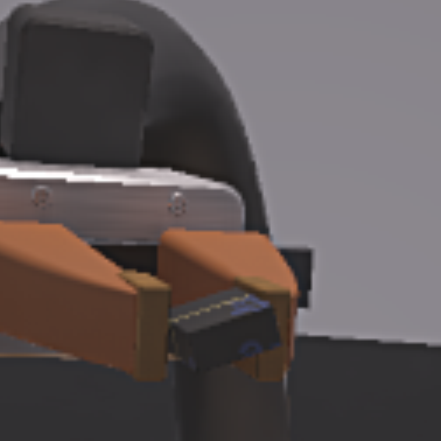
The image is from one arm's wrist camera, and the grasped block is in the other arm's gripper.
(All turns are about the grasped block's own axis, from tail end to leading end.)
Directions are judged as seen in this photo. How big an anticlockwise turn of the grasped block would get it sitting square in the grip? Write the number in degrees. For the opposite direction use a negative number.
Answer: -18.8

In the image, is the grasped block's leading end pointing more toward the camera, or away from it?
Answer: toward

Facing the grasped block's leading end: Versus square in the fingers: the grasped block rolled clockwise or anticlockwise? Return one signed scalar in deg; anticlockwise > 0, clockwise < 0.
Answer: 18.8
